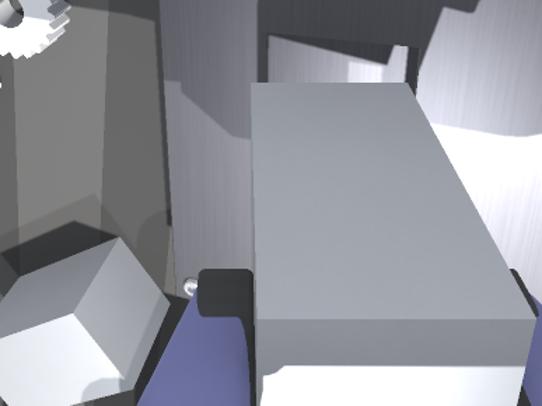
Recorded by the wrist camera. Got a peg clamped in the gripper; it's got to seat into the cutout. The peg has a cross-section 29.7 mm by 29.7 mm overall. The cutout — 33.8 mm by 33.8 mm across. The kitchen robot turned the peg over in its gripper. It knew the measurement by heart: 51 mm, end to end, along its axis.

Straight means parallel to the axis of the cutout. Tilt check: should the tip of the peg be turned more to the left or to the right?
right

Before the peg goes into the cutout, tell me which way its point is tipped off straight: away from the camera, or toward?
Away

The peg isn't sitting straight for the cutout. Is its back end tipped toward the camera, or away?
Toward
